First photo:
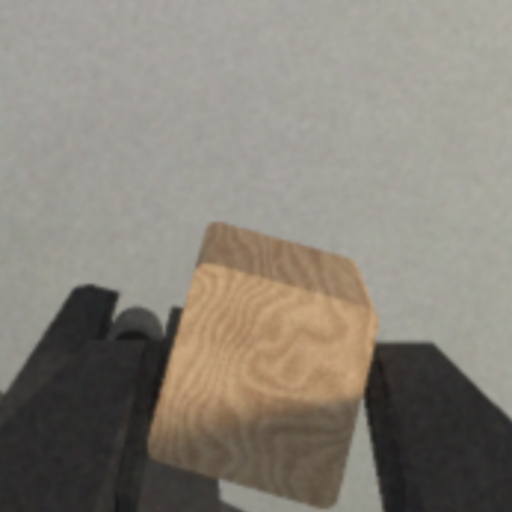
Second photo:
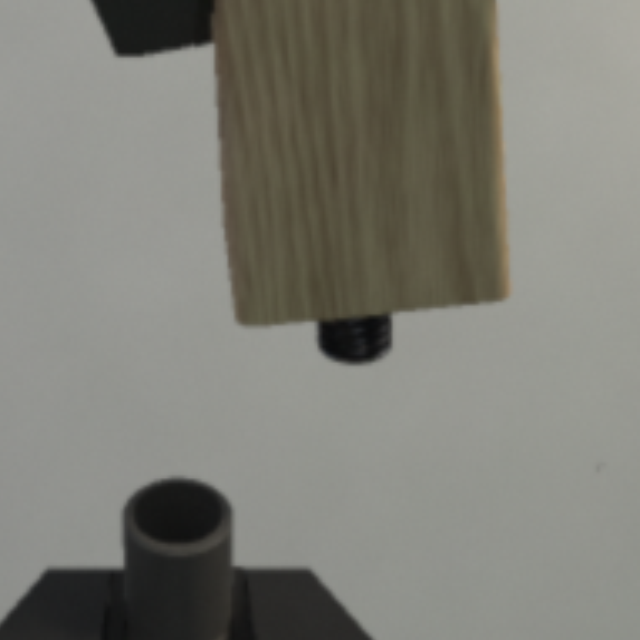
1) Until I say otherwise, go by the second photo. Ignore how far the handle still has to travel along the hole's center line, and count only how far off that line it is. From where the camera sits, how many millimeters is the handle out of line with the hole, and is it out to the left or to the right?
20.9 mm, to the right

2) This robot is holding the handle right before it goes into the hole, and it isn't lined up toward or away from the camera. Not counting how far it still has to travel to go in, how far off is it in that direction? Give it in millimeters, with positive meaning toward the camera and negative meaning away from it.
-20.7 mm

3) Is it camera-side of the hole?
No.

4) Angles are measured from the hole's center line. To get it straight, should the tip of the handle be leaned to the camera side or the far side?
Lean it 2° to the camera side.

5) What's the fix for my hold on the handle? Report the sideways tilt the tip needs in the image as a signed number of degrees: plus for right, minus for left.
-6°

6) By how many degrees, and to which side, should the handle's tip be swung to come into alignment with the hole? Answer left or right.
6 degrees, left

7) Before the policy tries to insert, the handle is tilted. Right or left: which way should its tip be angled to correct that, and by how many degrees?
Left, 6 degrees
